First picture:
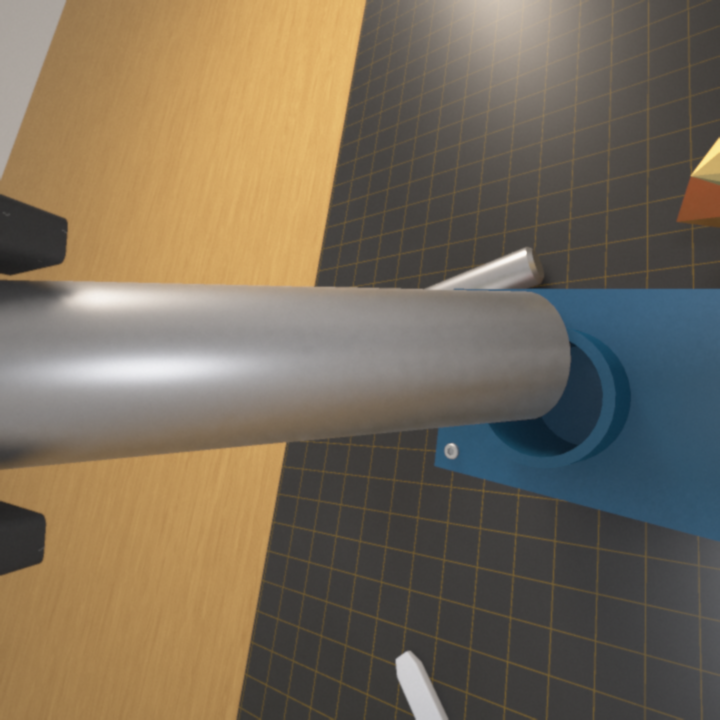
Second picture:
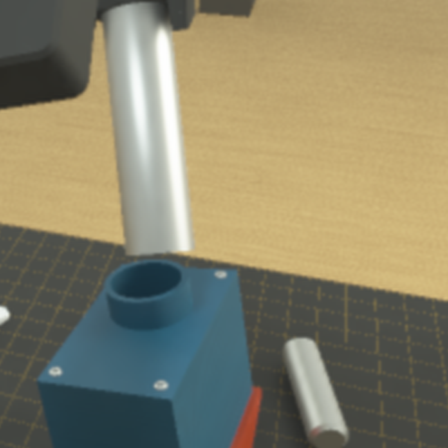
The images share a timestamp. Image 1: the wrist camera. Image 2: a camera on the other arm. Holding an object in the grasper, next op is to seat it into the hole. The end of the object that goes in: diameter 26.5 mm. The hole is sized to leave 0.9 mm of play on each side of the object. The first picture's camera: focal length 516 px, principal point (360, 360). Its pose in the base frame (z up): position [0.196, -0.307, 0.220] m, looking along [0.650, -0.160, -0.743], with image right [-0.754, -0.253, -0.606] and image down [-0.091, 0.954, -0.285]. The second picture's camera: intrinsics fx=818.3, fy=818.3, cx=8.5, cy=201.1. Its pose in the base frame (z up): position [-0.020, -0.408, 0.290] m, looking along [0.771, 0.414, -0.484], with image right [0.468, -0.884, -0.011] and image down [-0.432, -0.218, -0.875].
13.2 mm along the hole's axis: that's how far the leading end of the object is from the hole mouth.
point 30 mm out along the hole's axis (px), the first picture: (474, 394)
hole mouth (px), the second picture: (145, 279)
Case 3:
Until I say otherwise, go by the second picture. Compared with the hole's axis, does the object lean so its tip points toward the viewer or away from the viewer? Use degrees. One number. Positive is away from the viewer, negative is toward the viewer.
-27
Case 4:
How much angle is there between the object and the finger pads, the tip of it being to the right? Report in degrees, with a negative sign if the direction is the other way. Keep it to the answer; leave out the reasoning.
+5
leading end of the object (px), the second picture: (160, 252)
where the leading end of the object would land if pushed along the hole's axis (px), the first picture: (545, 359)
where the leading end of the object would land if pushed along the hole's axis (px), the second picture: (165, 282)
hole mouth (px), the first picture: (537, 394)
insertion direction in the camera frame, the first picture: [0.65, 0.06, 0.76]
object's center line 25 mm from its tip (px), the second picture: (153, 188)
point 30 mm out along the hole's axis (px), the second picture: (133, 212)
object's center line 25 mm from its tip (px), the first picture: (416, 359)
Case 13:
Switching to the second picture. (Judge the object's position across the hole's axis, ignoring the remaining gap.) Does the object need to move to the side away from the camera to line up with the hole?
Yes
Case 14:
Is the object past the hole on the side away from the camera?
No
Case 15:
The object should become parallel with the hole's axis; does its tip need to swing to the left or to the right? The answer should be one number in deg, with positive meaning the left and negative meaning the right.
-4
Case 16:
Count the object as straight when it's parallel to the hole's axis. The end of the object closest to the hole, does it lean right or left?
It leans left.
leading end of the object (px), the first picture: (522, 355)
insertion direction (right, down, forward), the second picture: [0.22, 0.90, 0.37]
